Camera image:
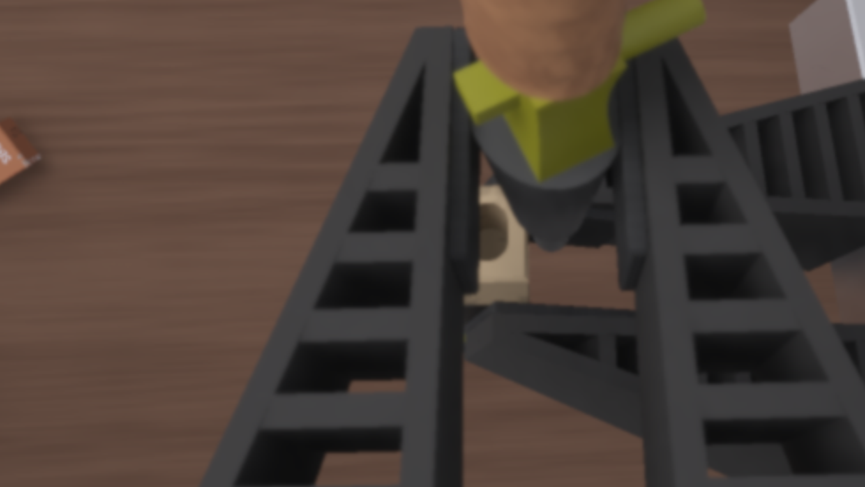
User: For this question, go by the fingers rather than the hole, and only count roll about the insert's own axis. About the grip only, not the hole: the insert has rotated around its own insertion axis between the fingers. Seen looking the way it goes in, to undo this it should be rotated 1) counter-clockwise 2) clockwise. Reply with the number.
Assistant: 2

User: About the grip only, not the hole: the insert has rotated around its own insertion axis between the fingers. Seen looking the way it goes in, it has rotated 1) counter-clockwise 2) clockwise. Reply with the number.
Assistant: 1

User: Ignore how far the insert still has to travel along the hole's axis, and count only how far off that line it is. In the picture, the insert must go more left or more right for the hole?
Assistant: More left

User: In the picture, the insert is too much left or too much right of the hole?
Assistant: Too much right

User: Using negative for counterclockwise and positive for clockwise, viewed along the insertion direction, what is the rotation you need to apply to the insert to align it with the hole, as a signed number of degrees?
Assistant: +26°
